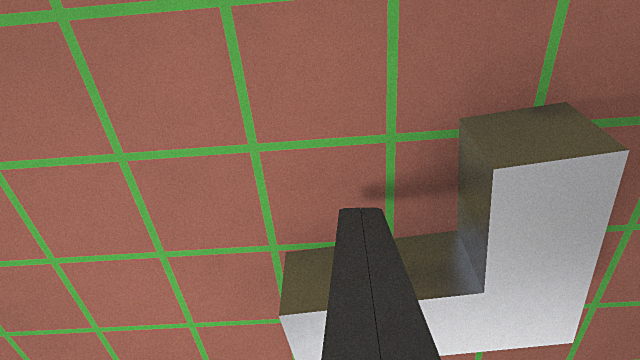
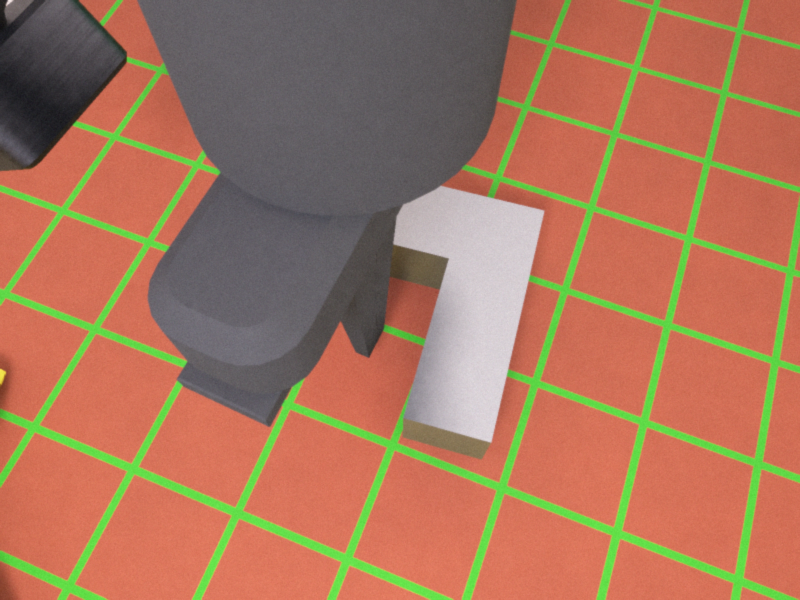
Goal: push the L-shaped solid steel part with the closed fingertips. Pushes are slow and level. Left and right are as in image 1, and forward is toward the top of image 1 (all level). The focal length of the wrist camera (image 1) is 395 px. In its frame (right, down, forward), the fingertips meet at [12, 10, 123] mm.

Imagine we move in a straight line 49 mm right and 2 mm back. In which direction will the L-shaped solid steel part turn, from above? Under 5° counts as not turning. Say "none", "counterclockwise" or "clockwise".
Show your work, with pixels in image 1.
The push goes from [359, 213] to [516, 218].
In image 1, it goes mostly right.
The center of mass is at [450, 267]. Projected to the push's height, it's at [446, 257].
The push's line passes above the center of mass.
Pushing right, above the center of mass, turns it clockwise.
Answer: clockwise
